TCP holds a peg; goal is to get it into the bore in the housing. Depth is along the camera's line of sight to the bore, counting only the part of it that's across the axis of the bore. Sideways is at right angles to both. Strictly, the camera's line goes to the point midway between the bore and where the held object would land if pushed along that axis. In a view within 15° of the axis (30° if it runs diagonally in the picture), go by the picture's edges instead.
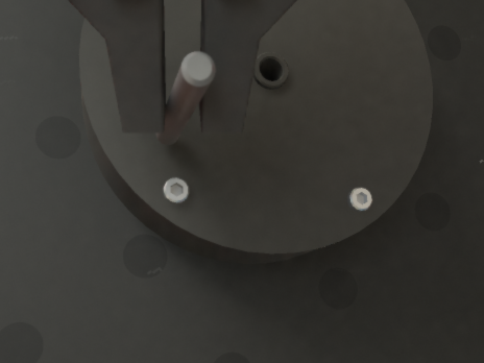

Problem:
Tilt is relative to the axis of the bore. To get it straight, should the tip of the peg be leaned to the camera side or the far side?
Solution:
Lean it 7° to the camera side.
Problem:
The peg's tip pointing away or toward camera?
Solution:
away
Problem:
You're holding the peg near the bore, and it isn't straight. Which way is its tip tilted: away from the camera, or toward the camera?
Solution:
away
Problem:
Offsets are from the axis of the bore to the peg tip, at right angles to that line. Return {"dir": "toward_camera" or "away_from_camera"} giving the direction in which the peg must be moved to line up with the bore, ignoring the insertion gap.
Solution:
{"dir": "away_from_camera"}
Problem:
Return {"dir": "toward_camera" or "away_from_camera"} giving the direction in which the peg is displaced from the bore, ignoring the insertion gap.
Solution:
{"dir": "toward_camera"}
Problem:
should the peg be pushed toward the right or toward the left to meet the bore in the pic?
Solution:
toward the right
